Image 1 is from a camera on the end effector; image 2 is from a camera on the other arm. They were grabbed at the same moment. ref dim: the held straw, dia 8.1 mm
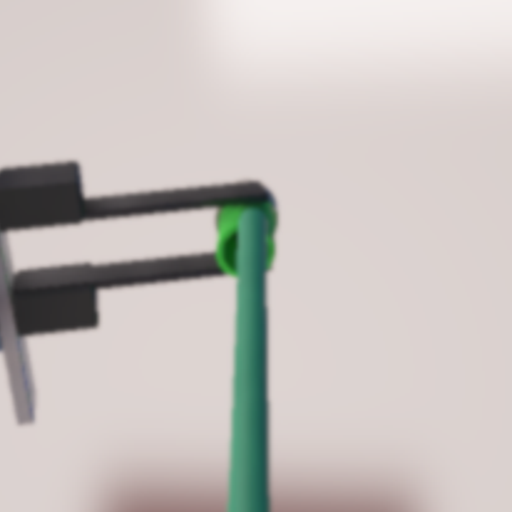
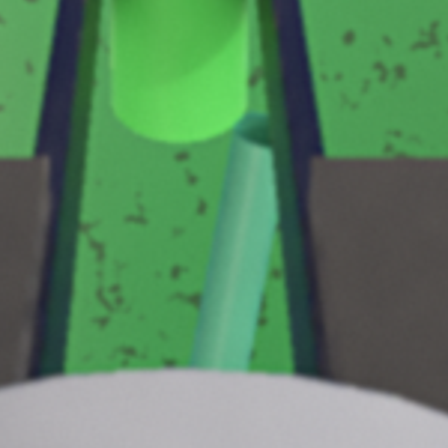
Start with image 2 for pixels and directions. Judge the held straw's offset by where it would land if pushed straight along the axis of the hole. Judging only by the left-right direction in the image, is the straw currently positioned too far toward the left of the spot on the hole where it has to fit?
No
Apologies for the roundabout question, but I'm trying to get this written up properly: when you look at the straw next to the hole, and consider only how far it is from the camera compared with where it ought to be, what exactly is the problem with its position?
It's too far from the camera
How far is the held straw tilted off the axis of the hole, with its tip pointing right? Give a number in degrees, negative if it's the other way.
10
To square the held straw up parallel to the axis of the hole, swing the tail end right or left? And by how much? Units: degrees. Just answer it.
10° right
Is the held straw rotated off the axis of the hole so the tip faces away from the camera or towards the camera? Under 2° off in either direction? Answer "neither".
neither
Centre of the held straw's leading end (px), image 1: [252, 221]
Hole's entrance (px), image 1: [245, 252]
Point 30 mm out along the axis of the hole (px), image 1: [245, 288]
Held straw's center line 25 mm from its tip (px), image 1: [252, 263]
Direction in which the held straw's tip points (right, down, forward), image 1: [0.03, -0.60, 0.80]
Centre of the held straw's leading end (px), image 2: [263, 130]
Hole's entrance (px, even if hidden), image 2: [179, 100]
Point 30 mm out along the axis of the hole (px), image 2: [179, 302]
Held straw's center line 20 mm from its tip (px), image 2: [238, 261]
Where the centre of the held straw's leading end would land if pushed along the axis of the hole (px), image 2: [263, 88]
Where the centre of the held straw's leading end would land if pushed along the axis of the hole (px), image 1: [252, 215]
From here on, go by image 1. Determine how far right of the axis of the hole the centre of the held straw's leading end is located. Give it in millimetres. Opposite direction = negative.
2.0
